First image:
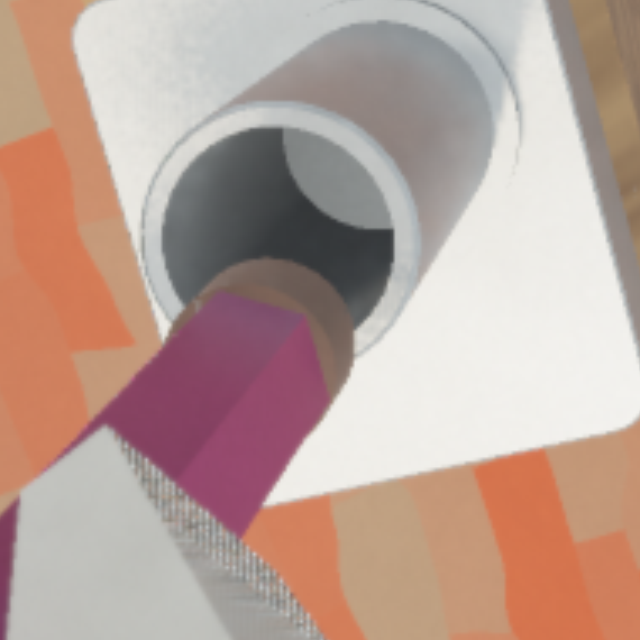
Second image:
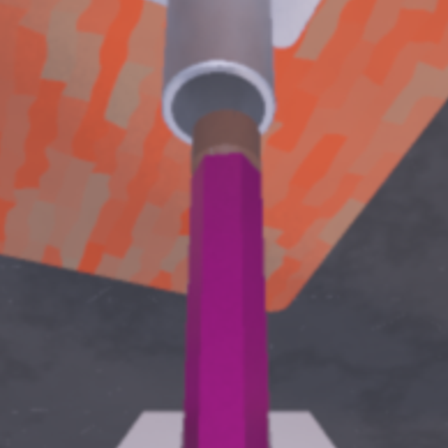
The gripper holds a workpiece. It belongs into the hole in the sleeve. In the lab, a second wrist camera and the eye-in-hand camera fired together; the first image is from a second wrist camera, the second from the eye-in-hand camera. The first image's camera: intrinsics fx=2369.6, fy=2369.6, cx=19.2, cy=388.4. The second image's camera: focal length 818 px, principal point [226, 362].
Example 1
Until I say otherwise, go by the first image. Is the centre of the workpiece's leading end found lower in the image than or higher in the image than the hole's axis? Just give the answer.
lower
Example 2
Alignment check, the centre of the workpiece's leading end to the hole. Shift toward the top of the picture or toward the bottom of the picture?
up
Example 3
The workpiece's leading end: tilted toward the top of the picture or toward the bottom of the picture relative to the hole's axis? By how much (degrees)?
0.0°
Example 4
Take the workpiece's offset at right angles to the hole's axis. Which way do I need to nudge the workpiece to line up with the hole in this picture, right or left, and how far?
Left, 1.8 mm
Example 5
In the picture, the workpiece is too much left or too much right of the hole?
Too much right
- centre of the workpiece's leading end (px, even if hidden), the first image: [274, 337]
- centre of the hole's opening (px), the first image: [276, 243]
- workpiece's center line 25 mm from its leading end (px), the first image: [182, 451]
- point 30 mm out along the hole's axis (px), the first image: [170, 355]
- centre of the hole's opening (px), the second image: [218, 110]
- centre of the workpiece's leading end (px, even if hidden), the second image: [226, 131]
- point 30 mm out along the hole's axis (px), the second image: [217, 253]
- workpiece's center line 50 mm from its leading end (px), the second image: [226, 420]
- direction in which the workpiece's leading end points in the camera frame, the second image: [0.00, -0.86, 0.51]
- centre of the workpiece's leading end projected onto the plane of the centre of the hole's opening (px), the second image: [226, 89]
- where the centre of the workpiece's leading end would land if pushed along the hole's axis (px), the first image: [301, 303]
